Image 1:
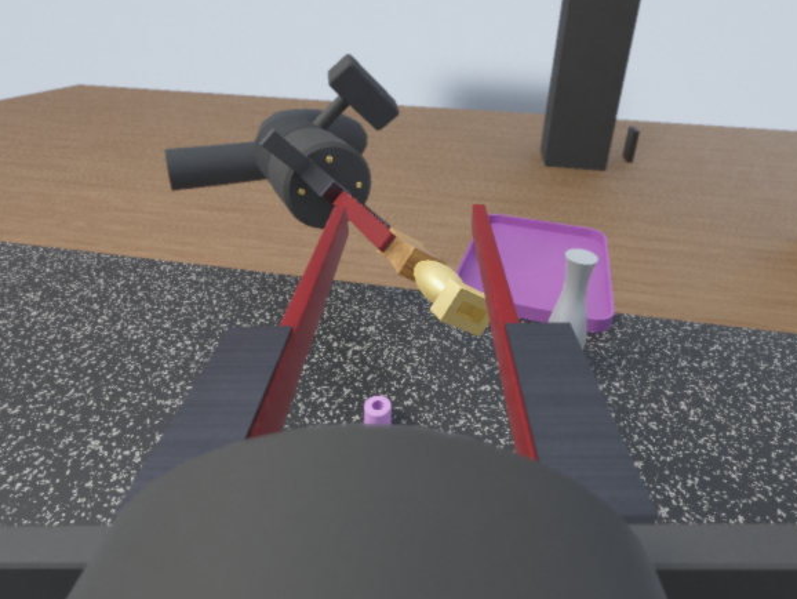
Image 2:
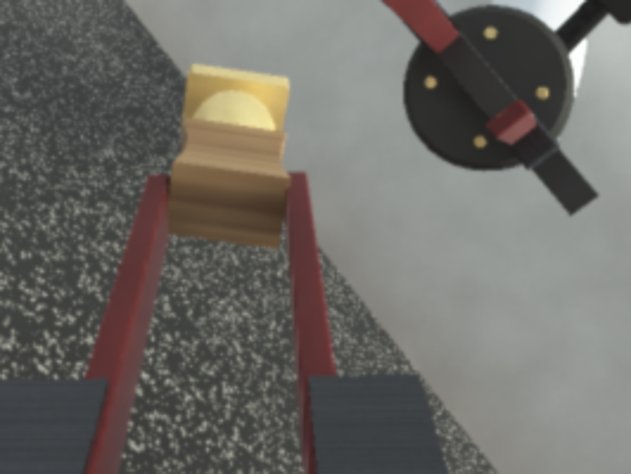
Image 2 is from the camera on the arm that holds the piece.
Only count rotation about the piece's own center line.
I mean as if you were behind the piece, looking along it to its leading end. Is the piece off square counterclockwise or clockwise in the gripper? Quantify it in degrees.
Clockwise, 10°
